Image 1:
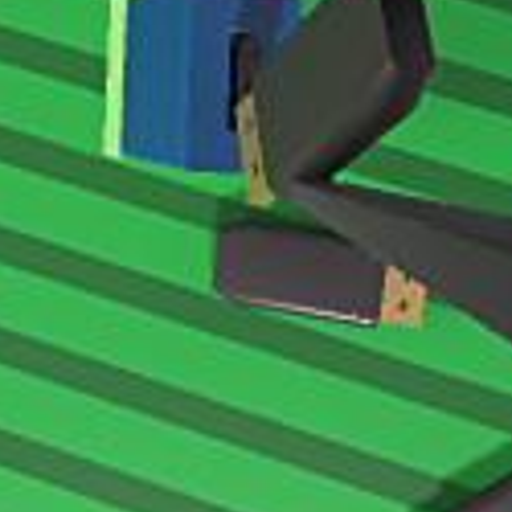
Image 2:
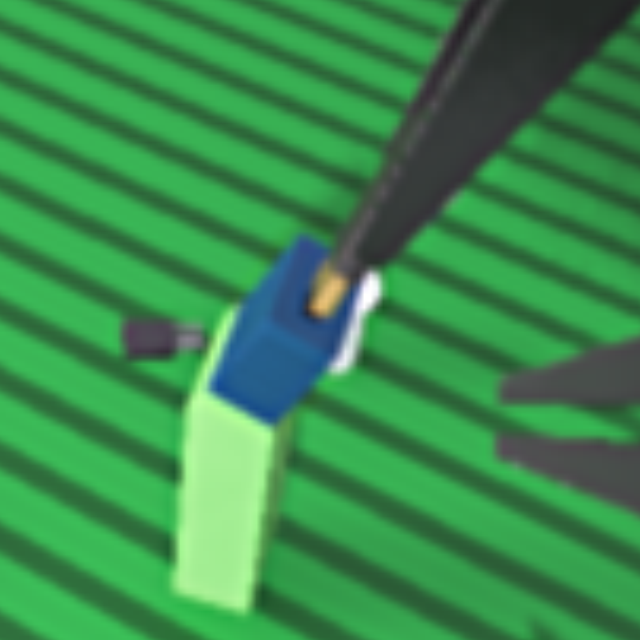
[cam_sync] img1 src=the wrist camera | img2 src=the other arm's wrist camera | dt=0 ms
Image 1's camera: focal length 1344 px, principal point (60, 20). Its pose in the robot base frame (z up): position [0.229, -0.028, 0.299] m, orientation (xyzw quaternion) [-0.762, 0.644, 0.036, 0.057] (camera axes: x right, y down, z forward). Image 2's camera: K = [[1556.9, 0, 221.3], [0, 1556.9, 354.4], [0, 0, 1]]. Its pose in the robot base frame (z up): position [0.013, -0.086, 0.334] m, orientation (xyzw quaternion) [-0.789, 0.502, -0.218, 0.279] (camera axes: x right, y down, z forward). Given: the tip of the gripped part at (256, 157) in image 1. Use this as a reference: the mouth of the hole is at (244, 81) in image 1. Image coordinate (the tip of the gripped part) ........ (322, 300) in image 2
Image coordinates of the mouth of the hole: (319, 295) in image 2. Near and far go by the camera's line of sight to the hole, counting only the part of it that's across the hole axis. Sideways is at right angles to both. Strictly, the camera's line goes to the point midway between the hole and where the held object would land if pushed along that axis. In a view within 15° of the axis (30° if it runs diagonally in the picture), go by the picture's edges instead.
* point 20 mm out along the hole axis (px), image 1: (306, 84)
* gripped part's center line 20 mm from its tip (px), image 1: (314, 102)
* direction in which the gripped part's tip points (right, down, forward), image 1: [-0.23, 0.43, 0.87]
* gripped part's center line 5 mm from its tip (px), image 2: (335, 280)
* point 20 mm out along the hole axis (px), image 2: (368, 240)
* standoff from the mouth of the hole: 9.5 mm
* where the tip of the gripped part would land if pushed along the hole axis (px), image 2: (299, 325)
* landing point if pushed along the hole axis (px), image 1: (229, 152)
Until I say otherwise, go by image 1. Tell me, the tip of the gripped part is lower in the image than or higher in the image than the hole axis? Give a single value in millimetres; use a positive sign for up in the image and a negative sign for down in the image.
-10.4
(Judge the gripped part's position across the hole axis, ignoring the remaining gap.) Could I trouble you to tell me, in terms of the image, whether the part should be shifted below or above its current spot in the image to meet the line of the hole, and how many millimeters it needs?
Above, 10.4 mm
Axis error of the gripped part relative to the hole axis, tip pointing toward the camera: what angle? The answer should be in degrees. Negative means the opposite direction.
-4.4
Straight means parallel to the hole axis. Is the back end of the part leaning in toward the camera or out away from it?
toward
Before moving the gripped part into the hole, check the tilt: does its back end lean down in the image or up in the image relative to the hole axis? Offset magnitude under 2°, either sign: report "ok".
up
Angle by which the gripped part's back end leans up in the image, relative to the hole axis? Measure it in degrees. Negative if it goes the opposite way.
23.9
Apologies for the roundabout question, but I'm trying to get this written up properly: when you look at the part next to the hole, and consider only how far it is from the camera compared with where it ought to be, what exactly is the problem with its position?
It's too close to the camera
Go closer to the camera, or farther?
Farther.
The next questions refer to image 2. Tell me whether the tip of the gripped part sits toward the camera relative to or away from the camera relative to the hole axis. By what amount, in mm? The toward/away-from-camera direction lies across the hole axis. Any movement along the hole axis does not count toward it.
10.4 mm toward
